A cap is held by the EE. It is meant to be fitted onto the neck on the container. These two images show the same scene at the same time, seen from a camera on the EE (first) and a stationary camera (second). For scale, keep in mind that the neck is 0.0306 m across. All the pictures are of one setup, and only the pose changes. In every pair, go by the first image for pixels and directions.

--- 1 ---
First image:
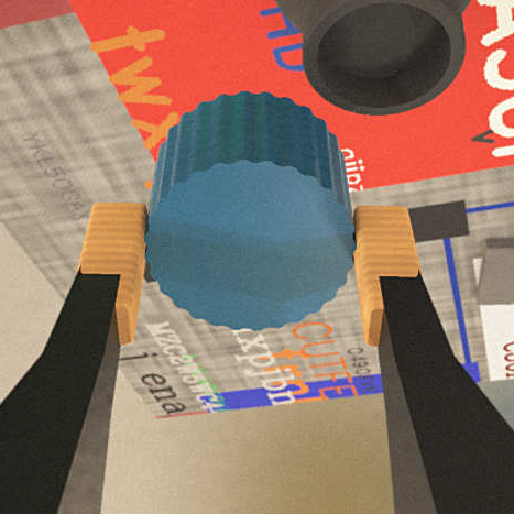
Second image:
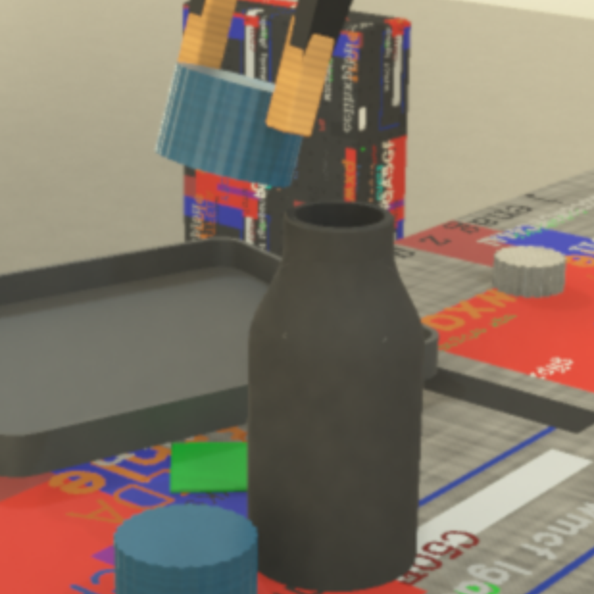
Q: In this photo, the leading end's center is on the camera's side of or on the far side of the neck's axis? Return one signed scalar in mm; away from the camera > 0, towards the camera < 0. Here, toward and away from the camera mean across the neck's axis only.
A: 20.4
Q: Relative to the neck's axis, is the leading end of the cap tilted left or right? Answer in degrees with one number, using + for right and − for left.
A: -2
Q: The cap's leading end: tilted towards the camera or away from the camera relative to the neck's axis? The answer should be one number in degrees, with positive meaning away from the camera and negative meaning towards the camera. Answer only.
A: 16
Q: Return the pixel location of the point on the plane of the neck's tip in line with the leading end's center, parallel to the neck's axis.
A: (252, 139)

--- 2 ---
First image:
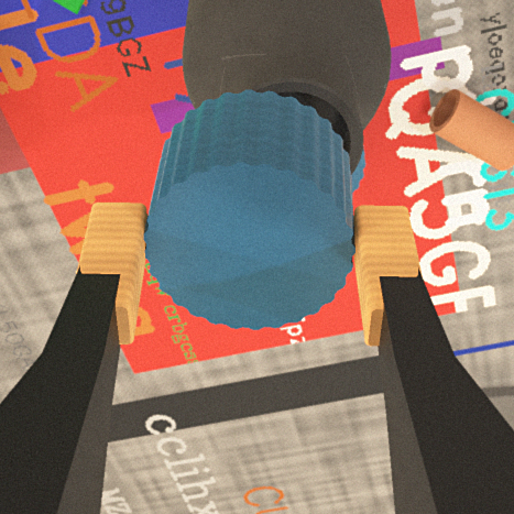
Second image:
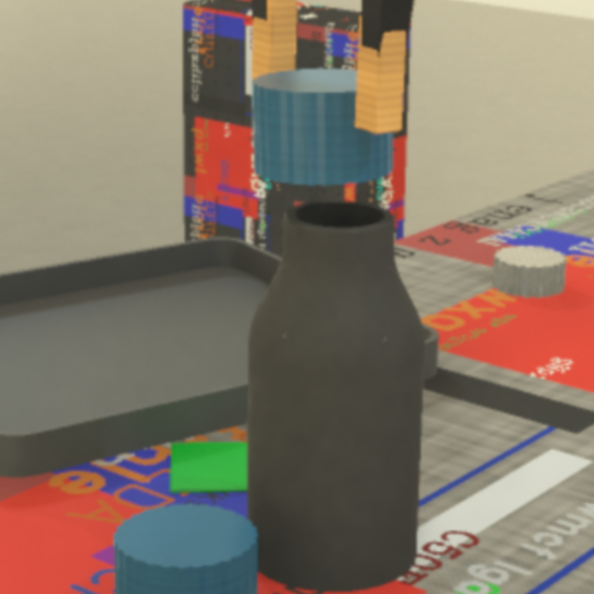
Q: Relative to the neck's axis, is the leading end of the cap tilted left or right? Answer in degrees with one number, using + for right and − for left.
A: 3
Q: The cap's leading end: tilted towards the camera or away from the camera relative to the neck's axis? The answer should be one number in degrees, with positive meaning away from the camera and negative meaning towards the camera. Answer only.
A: 0
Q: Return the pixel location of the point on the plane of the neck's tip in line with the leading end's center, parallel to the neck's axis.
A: (255, 146)

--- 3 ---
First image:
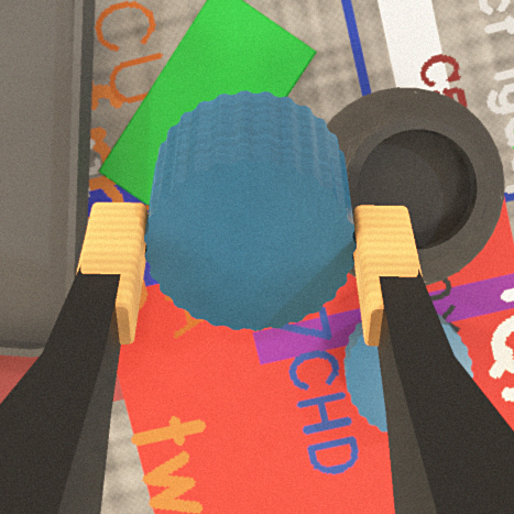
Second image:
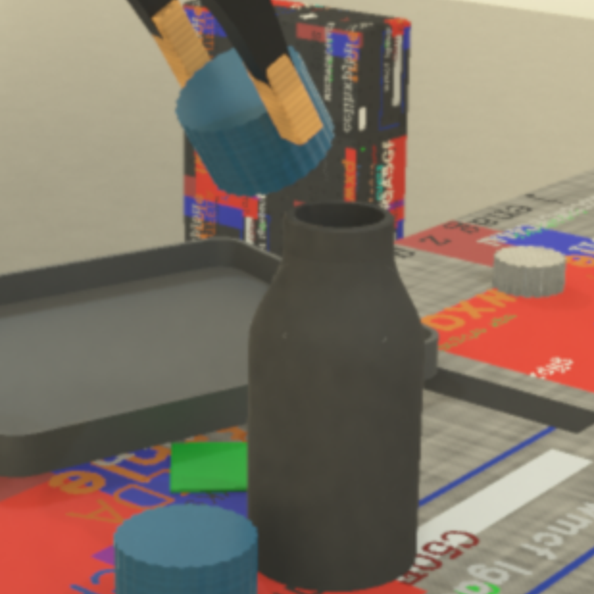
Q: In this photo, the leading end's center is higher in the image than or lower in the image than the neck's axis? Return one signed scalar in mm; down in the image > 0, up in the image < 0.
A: -2.4
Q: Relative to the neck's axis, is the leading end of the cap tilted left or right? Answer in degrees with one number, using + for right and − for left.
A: -4
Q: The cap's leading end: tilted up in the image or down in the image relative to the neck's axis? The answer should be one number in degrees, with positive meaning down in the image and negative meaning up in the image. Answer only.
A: -33
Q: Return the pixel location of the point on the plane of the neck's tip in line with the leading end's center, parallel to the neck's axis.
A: (255, 178)
